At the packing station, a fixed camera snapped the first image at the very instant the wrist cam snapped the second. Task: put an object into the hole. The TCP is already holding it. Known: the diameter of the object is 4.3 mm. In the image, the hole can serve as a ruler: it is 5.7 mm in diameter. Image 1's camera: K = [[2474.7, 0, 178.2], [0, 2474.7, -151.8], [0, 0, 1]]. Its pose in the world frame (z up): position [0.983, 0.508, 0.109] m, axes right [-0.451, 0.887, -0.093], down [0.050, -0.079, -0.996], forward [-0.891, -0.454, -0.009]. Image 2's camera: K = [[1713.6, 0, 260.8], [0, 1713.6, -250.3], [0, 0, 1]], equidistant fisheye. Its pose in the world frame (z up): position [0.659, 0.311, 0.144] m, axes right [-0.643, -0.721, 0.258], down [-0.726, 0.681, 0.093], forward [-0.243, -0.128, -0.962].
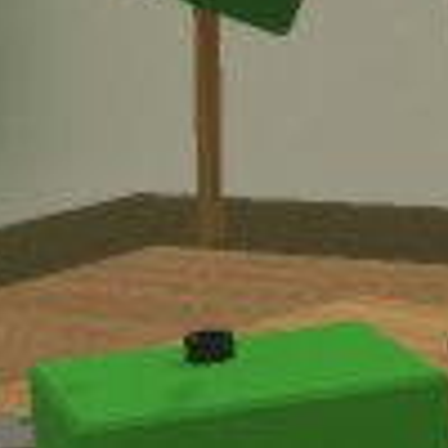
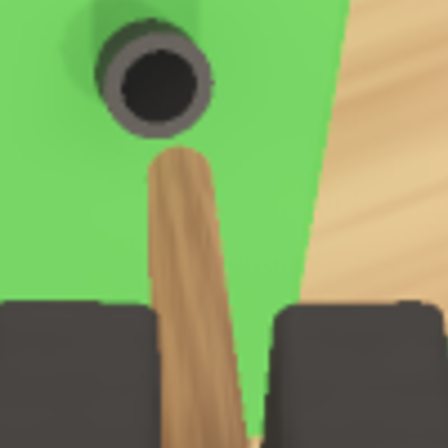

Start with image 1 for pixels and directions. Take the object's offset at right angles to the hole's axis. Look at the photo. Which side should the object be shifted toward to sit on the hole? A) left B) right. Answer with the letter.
A
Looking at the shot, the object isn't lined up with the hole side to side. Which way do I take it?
Left
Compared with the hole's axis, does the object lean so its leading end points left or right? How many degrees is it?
4 deg left
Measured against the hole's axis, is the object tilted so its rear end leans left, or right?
Right
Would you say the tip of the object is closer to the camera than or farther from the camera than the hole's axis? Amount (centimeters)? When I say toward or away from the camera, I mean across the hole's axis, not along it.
0.14 cm closer
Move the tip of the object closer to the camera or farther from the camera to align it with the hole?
Farther
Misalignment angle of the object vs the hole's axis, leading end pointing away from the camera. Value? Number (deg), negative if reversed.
10
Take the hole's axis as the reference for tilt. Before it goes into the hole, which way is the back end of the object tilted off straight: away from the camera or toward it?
The back end is tilted 10° toward the camera.
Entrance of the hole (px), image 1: [208, 334]
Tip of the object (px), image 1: [210, 240]
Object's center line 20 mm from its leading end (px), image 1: [208, 125]
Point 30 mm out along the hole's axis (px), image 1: [192, 156]
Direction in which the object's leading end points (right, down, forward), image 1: [0.02, 0.98, 0.18]
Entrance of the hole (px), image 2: [159, 86]
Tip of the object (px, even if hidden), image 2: [179, 173]
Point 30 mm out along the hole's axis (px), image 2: [264, 230]
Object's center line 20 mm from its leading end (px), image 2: [188, 297]
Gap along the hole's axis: 1.59 cm
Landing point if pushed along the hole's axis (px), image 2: [133, 103]
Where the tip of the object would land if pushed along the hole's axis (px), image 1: [219, 335]
